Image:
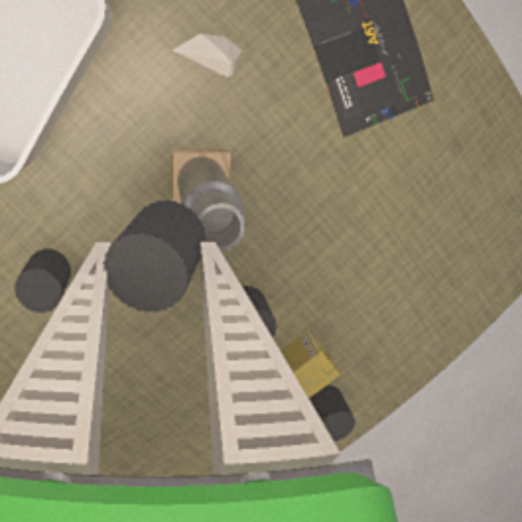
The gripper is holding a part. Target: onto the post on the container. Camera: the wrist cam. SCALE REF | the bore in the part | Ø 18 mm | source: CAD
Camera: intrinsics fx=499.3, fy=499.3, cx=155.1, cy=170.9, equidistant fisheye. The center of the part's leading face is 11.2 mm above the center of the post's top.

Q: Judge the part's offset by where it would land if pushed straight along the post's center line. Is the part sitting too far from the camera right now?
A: No
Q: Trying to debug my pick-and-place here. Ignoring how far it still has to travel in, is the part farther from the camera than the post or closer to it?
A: Closer
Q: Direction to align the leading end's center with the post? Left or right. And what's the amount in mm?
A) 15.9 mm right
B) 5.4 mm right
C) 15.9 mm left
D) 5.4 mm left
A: A
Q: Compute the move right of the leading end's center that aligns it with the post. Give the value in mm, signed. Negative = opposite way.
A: 15.9
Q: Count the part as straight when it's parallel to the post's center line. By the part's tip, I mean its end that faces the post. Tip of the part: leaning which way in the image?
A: Right
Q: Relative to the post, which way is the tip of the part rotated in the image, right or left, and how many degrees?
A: Right, 16 degrees
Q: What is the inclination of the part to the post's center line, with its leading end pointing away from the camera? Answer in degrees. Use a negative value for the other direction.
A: 0
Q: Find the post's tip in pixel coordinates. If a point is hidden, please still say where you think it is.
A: x=220, y=227
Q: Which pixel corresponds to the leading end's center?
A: x=168, y=235
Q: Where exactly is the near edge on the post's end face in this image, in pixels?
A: x=214, y=204
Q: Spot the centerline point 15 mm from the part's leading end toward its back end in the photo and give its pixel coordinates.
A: x=155, y=256
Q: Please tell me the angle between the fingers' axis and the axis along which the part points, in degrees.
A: 25
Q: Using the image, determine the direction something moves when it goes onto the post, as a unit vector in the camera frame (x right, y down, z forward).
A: [0.00, -0.21, 0.98]
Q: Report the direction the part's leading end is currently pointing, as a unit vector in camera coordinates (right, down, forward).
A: [0.26, -0.27, 0.93]
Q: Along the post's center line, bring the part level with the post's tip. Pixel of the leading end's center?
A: x=168, y=223
